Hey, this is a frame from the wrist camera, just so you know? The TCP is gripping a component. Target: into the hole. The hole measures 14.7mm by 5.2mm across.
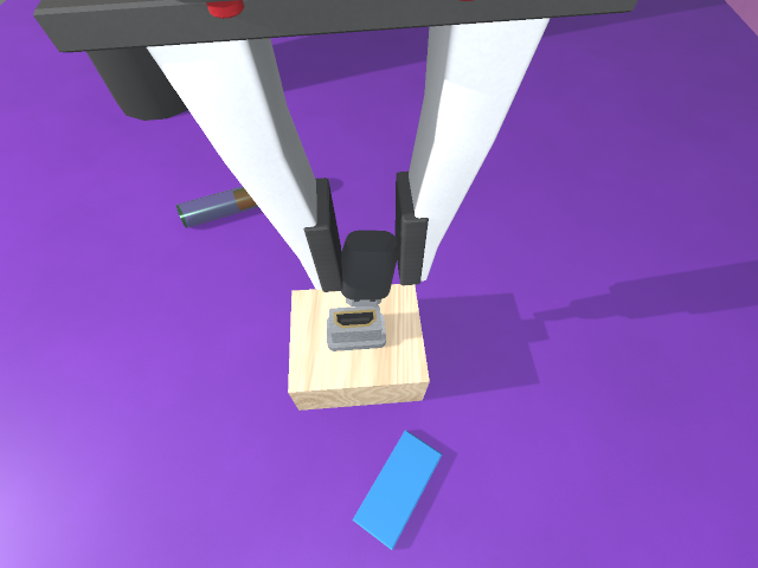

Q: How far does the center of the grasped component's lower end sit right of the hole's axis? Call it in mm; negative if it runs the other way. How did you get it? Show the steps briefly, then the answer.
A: Lower end at [363, 301], hole at [355, 318]
Gap along the axis ≈ 3.9 mm
Pushed straight in, it lands at [363, 306]
Its miss has a component of 9.3 px right
Scale that way ≈ 2.49 px/mm
Offset = 9.3 / 2.49 = 3.7 mm
=> 3.7

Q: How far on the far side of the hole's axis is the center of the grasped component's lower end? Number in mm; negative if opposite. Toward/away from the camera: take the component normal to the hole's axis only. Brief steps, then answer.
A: Lower end at [363, 301], hole at [355, 318]
Gap along the axis ≈ 3.9 mm
Pushed straight in, it lands at [363, 306]
Its miss has a component of 11.7 px farther from the camera
Scale that way ≈ 2.21 px/mm
Offset = 11.7 / 2.21 = 5.3 mm
=> 5.3

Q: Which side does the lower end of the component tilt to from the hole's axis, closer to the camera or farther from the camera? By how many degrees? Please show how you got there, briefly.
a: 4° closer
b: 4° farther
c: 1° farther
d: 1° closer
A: If it were straight, the component would be seen about 29° from end-on
It's seen about 33° from end-on
Its back end leans 33 - 29 = 4° farther from the camera, so its lower end points closer to the camera
=> a

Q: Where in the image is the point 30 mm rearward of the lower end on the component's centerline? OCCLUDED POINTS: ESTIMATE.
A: [369, 253]
